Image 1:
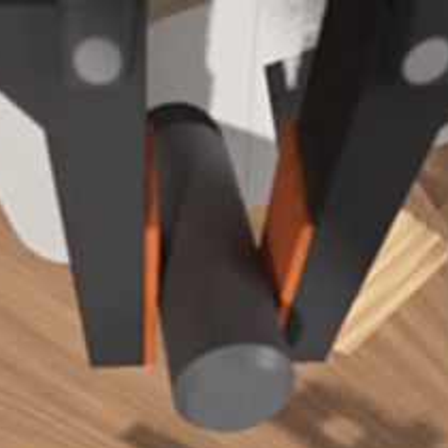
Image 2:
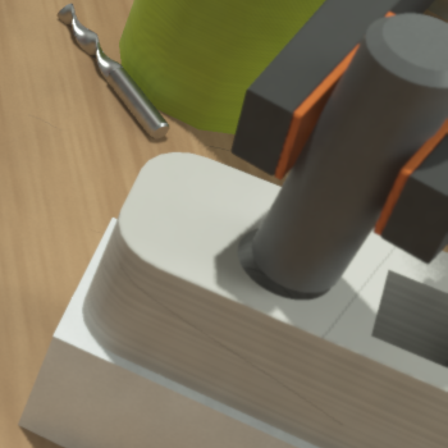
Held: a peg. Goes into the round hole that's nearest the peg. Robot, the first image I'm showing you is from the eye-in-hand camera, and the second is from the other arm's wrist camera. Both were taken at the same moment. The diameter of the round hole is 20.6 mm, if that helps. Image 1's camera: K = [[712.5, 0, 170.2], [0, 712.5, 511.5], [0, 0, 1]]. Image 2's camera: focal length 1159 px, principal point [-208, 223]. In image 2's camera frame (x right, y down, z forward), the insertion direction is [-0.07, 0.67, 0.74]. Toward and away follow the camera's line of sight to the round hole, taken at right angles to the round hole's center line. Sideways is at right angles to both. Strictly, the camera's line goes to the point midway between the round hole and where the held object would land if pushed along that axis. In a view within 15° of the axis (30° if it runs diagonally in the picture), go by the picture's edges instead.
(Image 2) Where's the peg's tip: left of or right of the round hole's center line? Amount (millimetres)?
right, 1.3 mm
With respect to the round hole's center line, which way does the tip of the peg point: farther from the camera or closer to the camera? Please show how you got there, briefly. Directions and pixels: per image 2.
If it were straight, the peg would be seen about 48° from end-on
It's seen about 45° from end-on
Its rear end leans 48 - 45 = 3° closer to the camera, so its tip points farther from the camera
=> farther
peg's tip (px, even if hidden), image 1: [181, 165]
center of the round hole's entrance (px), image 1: [173, 156]
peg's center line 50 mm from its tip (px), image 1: [223, 345]
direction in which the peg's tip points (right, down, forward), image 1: [-0.12, -0.83, 0.54]
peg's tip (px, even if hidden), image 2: [293, 262]
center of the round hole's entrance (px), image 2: [285, 262]
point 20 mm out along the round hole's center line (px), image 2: [324, 199]
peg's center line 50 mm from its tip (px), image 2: [396, 91]
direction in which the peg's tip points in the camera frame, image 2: [-0.04, 0.64, 0.77]
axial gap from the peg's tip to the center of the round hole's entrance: 1.9 mm
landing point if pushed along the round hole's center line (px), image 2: [289, 268]
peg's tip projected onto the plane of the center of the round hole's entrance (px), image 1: [180, 160]
